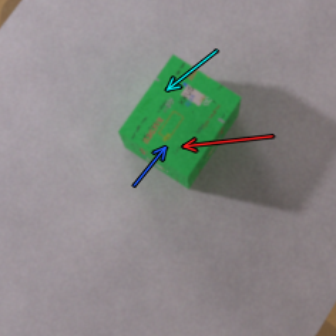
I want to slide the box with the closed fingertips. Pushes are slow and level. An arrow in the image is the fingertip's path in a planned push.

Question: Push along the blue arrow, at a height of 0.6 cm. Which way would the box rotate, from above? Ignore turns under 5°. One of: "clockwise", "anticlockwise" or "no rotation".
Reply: no rotation
